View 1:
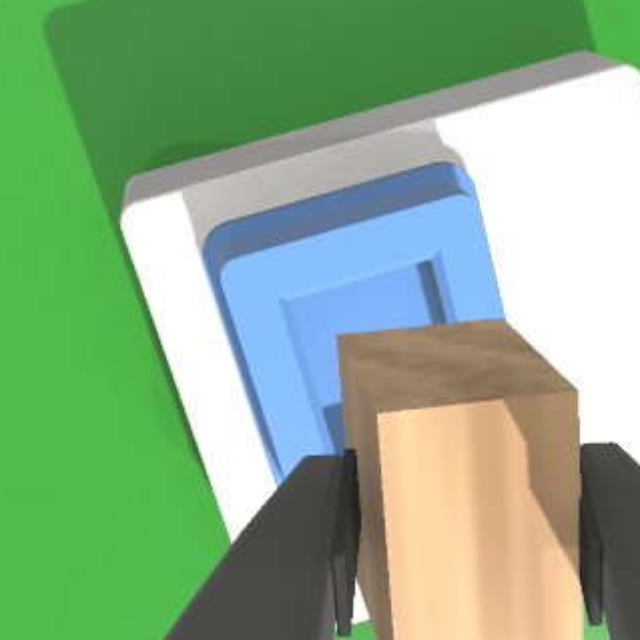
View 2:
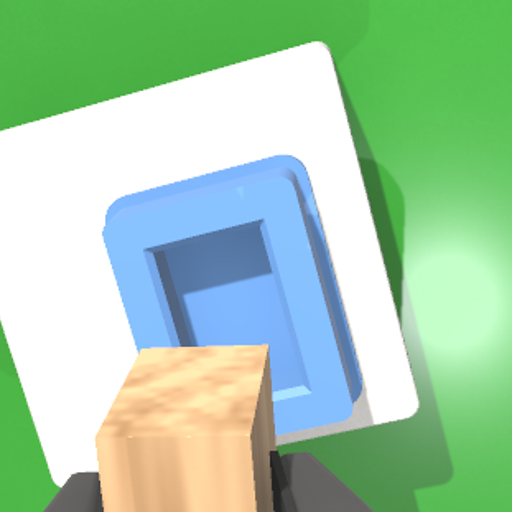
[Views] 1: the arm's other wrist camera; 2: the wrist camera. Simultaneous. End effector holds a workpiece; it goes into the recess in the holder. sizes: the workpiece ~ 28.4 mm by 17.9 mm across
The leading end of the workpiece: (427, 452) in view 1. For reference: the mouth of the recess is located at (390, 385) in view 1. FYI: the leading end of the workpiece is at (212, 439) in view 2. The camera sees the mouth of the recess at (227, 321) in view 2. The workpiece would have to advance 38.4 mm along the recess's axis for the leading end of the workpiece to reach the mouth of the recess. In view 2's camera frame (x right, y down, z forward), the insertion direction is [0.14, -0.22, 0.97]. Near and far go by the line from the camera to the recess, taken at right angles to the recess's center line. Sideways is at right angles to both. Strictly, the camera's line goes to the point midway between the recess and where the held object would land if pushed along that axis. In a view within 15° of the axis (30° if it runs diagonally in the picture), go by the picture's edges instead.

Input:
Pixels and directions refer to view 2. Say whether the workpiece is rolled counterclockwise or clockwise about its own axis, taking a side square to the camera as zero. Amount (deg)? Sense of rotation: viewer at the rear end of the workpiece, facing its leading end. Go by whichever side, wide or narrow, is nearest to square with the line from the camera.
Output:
Counterclockwise, 18.9°

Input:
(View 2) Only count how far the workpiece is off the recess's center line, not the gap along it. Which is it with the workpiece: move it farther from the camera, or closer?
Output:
Move it closer to the camera, 5 mm.

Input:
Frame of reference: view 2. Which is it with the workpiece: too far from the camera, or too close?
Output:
Too far from the camera, 5 mm.

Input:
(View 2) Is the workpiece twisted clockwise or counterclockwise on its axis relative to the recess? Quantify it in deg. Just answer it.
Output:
Clockwise, 11.2°

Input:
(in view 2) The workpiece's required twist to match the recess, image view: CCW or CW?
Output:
CCW

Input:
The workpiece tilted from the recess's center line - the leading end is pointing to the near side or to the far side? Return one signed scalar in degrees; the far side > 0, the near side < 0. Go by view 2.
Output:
-2.8
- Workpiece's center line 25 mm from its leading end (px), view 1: (479, 540)
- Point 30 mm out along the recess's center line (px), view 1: (428, 468)
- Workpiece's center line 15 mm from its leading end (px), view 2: (198, 493)
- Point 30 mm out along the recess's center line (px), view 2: (207, 381)
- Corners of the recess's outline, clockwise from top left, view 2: (151, 254), (259, 227), (303, 388), (198, 410)
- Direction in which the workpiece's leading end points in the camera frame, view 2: [0.15, -0.26, 0.95]
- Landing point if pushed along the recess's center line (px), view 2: (237, 351)
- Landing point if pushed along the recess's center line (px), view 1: (378, 347)

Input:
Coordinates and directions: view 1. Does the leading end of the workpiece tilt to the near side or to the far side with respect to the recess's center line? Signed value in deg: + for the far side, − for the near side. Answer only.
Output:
+2.1

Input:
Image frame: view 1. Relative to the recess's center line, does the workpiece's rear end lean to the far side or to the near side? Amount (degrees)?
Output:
Near side, 2.1°
